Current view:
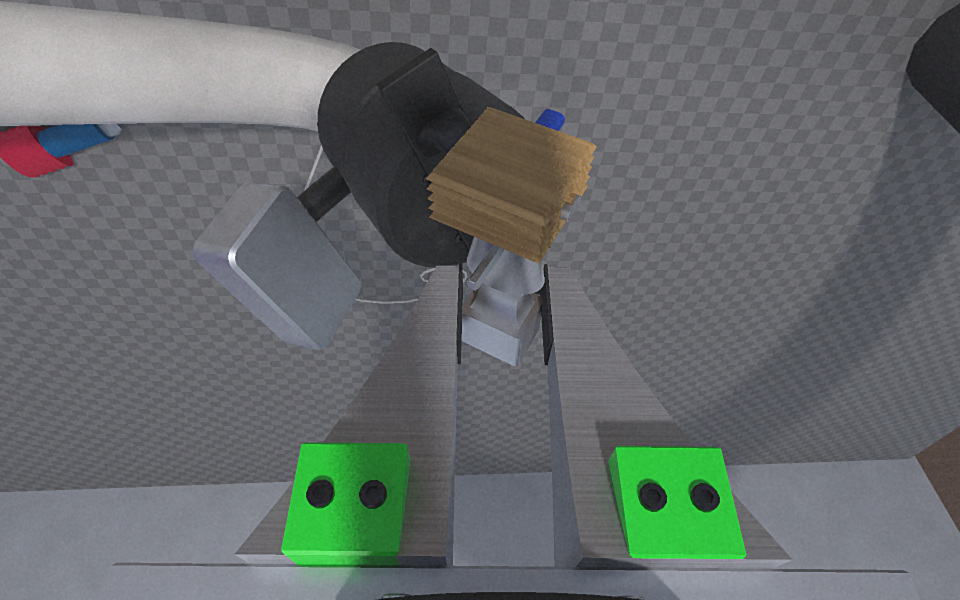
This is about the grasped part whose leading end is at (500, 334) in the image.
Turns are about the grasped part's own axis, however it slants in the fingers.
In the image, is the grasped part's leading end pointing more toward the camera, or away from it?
away
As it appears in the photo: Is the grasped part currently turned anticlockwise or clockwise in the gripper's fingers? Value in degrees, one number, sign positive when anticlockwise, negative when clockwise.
-28.3
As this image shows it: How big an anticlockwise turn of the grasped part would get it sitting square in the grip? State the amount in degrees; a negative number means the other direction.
+28.3
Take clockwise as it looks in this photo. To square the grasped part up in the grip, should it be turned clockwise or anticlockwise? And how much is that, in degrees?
28.3 degrees anticlockwise
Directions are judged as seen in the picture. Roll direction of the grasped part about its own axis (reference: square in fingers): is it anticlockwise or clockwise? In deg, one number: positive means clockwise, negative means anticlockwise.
+28.3
